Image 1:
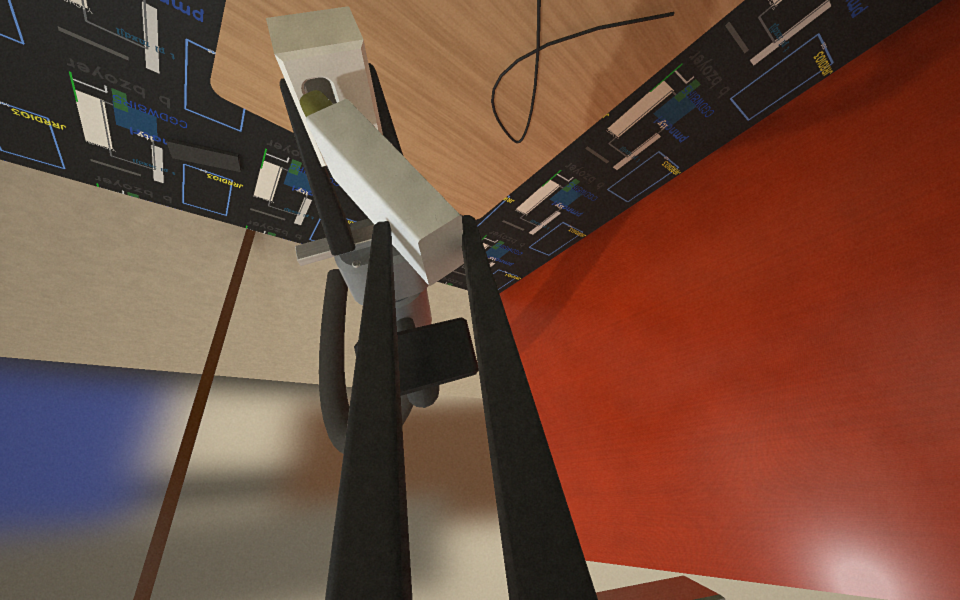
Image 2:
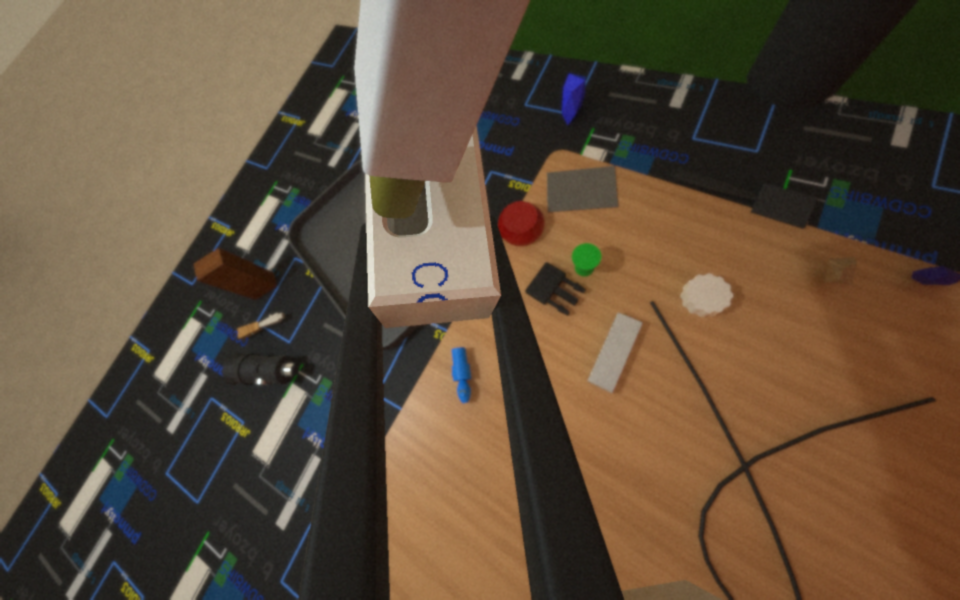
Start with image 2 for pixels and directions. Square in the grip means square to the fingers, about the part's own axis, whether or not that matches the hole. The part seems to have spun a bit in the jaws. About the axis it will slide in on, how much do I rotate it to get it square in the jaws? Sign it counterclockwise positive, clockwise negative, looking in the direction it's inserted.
-5°

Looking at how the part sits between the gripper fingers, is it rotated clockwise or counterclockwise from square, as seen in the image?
Counterclockwise

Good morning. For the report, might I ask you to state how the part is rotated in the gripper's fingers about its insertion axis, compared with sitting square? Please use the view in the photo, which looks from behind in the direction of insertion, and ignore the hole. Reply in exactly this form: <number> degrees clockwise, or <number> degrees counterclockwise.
5 degrees counterclockwise

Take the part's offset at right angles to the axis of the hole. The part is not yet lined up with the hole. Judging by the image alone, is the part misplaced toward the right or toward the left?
Toward the left

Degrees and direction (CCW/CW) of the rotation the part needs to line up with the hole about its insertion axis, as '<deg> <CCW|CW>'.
3 CW

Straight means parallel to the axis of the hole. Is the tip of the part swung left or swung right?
It's swung left.

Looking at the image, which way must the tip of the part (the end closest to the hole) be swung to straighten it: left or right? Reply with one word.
right

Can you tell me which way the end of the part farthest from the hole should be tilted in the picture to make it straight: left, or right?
Left

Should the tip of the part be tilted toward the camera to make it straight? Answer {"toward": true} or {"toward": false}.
{"toward": false}

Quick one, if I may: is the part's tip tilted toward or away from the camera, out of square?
Toward

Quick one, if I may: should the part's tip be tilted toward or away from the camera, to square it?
Away
